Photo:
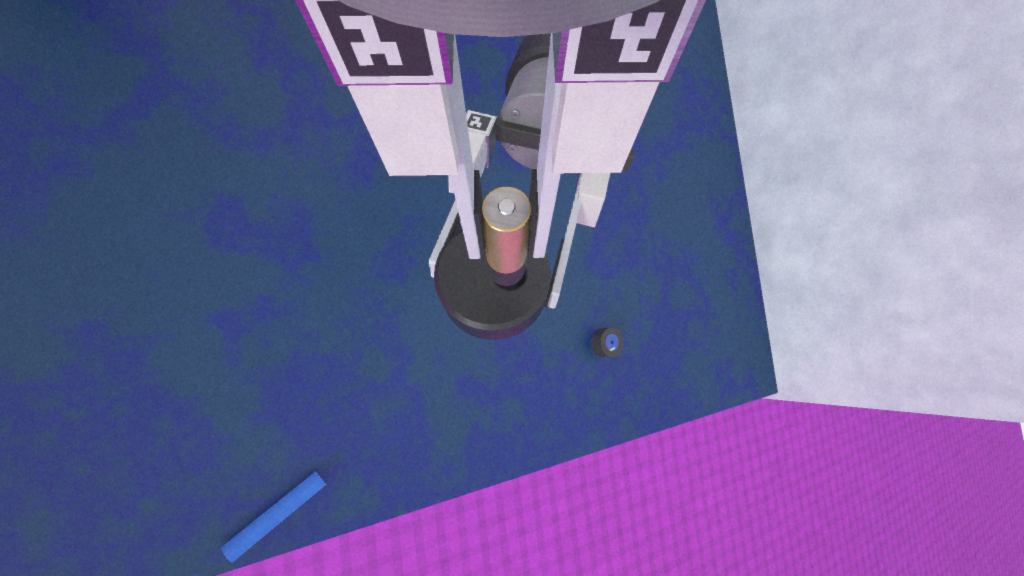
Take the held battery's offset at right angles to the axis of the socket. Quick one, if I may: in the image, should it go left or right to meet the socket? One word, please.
right
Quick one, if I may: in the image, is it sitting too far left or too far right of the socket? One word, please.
left
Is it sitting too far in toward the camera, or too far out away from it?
Too far in toward the camera
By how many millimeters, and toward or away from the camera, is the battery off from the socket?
6.4 mm toward the camera.
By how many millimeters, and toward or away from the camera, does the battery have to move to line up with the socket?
6.4 mm away from the camera.
